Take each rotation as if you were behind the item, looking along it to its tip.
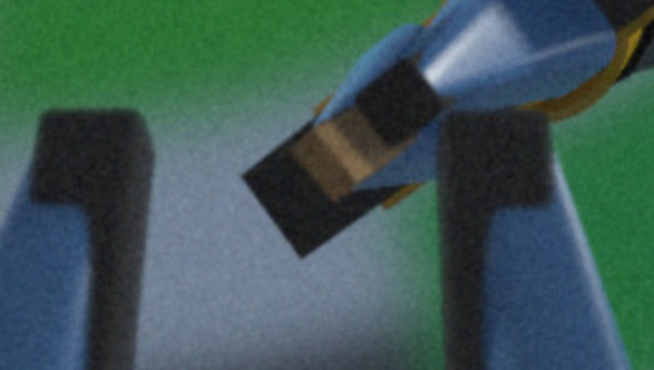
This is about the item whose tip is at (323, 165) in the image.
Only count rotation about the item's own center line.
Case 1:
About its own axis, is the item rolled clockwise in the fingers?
Yes
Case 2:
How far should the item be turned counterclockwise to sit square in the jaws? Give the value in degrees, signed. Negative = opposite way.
4
